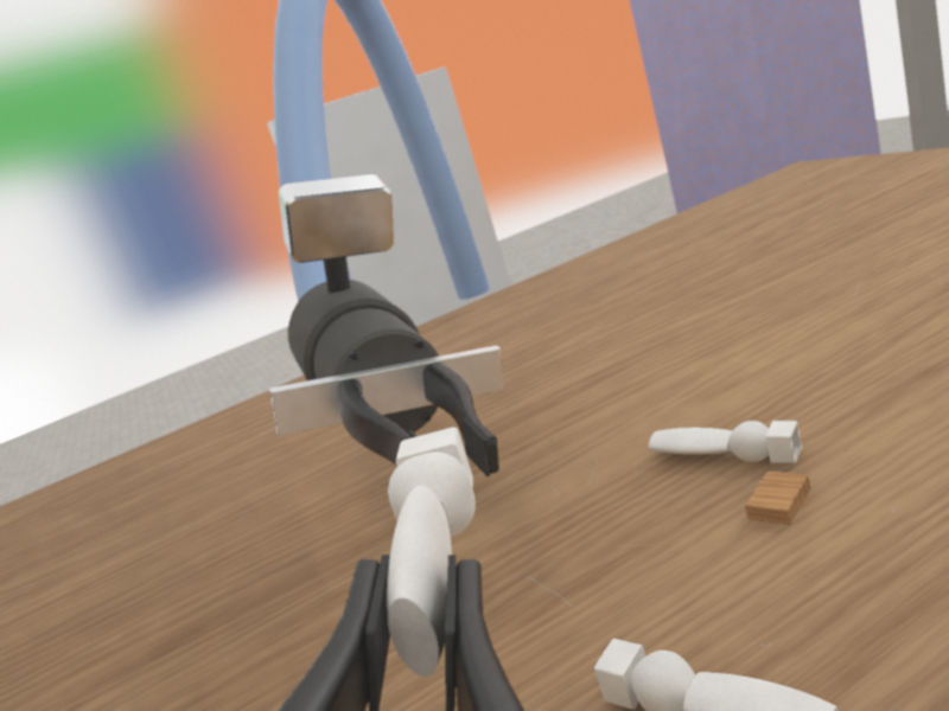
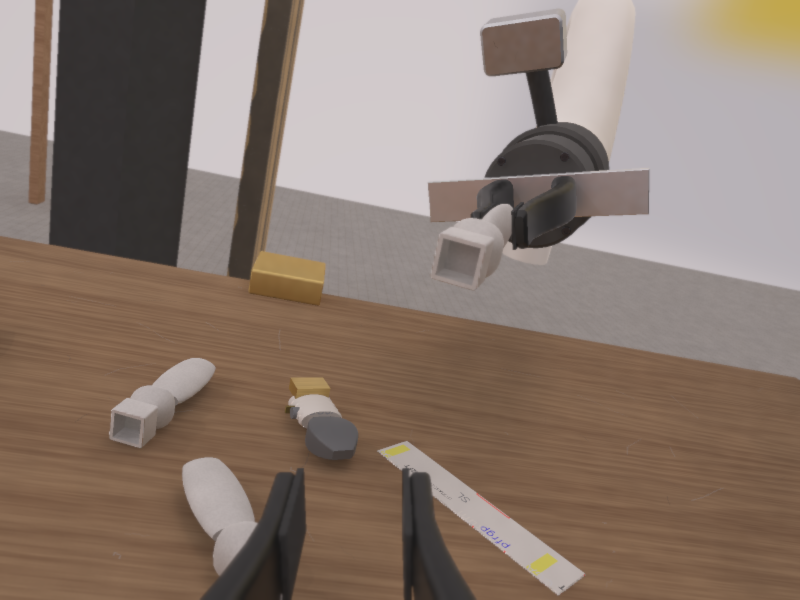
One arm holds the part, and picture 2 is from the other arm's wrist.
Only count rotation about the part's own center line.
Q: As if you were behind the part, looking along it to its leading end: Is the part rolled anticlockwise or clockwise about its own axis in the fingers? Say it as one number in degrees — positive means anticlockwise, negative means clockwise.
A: 16
